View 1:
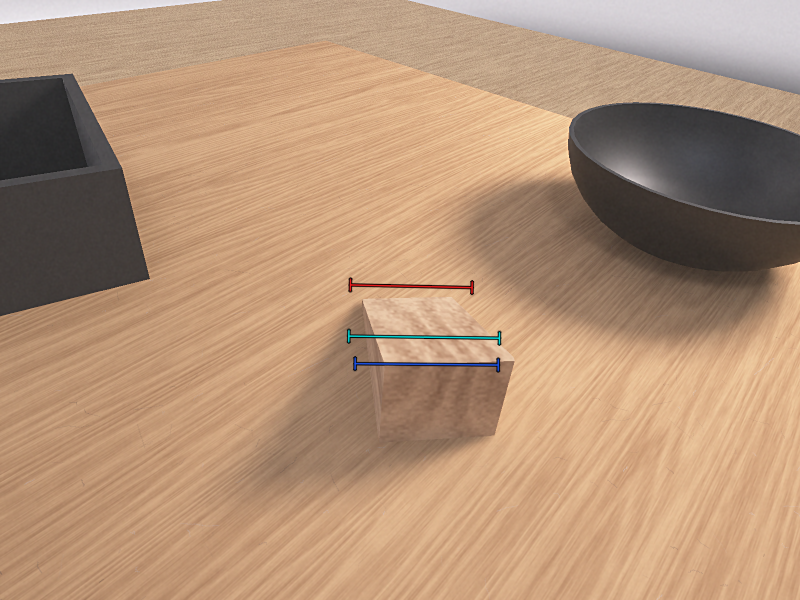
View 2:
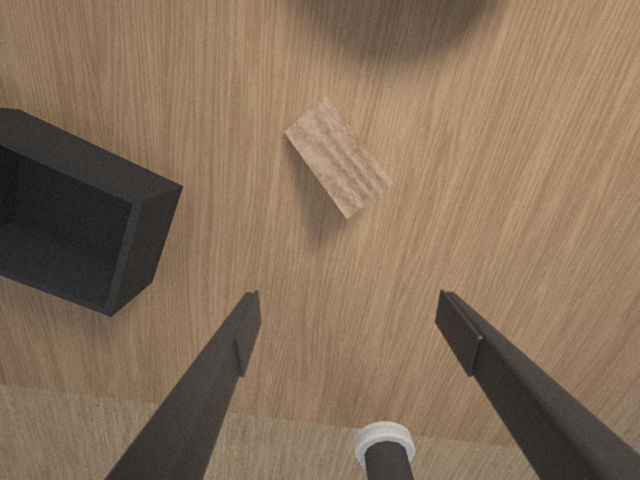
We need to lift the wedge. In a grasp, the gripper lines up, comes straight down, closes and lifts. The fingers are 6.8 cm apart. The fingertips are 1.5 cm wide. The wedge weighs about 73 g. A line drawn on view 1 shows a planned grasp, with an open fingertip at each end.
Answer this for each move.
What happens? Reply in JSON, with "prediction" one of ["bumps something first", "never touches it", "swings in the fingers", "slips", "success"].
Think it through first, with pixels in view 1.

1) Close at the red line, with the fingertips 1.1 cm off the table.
Open fingertips: (350, 284) and (472, 287)
Way in: clear.
Between the pads: nothing. They close 0.4 cm short of it.
Answer: {"prediction": "never touches it"}
